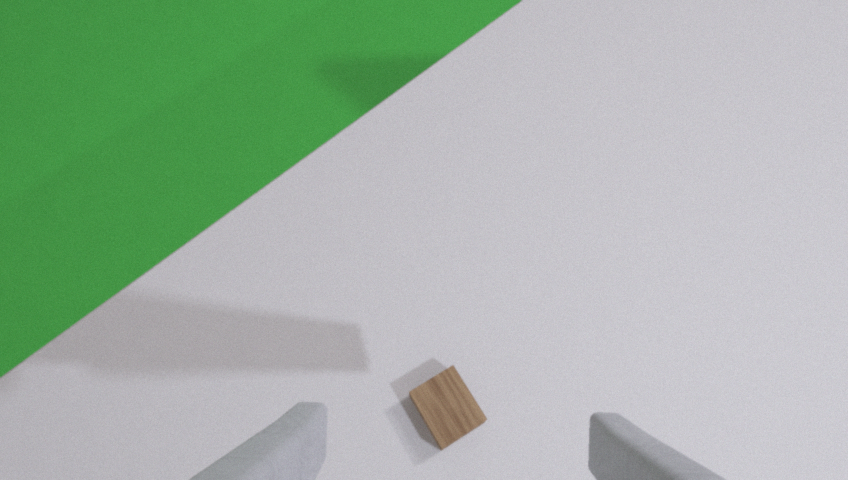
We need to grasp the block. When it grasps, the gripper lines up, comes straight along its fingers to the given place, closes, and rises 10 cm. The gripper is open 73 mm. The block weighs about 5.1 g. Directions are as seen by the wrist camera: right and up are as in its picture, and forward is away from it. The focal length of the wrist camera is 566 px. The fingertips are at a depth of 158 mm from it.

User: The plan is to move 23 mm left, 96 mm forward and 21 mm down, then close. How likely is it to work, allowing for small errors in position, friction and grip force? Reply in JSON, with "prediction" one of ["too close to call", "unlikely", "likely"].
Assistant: {"prediction": "unlikely"}

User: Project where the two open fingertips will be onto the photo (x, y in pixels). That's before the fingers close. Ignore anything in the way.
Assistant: (312, 407) and (475, 413)

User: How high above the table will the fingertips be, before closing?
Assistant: 10 mm
